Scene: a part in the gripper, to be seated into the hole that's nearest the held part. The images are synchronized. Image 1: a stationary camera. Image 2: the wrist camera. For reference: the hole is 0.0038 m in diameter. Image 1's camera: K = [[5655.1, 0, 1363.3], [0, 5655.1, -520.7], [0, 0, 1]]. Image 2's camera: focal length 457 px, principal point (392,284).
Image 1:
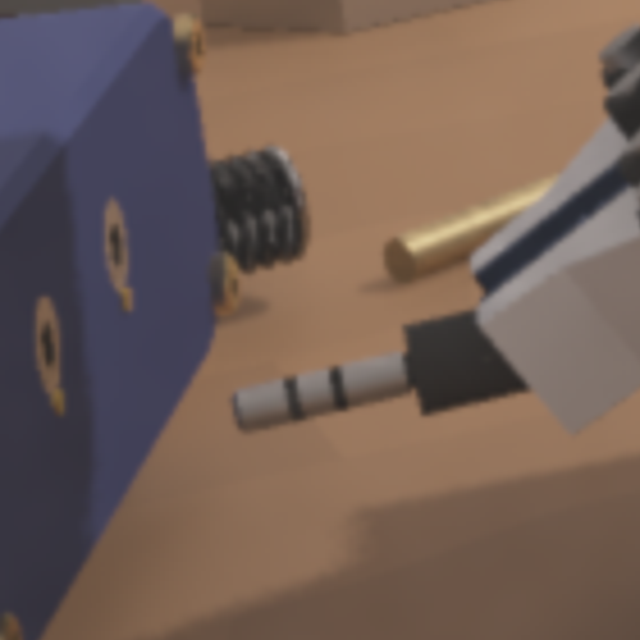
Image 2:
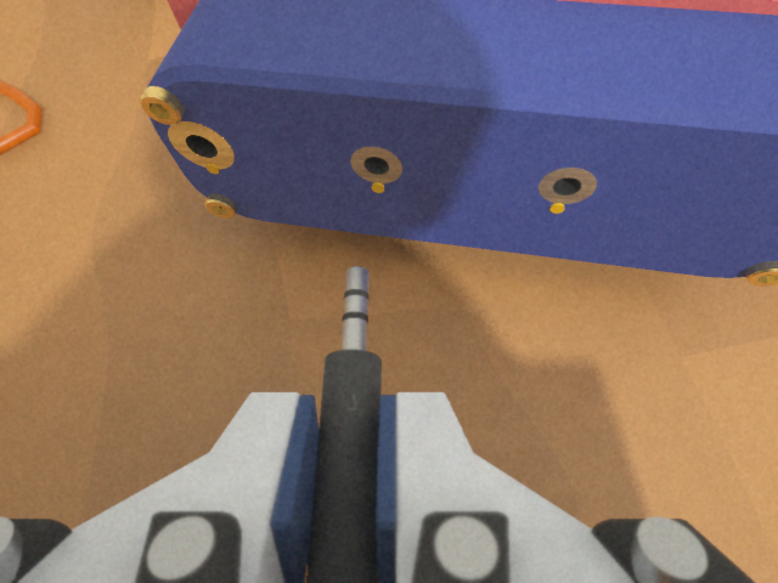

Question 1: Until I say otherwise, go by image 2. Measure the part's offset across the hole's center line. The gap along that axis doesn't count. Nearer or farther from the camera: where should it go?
nearer
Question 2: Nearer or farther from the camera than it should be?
farther
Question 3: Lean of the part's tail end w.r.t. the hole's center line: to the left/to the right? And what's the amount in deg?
9° right
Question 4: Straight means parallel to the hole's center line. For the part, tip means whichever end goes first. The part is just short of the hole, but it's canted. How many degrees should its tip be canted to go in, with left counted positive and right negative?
-9°
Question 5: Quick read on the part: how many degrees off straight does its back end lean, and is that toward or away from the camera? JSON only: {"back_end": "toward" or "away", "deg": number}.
{"back_end": "toward", "deg": 6}
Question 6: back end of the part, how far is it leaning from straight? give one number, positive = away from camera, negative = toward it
-6°
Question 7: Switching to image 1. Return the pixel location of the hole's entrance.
(47,345)
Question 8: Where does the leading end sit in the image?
(234,413)
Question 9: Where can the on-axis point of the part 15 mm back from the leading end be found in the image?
(425,368)
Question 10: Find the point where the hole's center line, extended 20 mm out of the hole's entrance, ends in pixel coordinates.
(303,316)
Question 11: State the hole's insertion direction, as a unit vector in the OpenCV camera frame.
[-0.99, 0.11, 0.00]
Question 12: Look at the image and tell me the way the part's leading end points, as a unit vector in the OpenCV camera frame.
[-0.96, 0.21, -0.16]
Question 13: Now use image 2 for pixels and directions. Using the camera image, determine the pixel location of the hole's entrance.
(376,165)
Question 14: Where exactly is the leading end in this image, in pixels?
(357,270)
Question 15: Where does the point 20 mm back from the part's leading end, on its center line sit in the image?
(351,406)
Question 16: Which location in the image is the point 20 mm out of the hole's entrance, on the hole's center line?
(347,286)
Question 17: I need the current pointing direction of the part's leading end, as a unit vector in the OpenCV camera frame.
[0.00, -0.85, 0.53]
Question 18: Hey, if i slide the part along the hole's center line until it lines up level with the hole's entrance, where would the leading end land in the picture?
(375,195)
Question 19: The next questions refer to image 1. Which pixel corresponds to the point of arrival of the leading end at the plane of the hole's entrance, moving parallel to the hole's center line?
(58,433)
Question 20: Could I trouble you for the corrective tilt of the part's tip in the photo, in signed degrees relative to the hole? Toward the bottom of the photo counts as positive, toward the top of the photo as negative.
-7°
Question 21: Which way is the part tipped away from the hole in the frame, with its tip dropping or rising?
dropping
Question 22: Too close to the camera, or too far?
Too far.
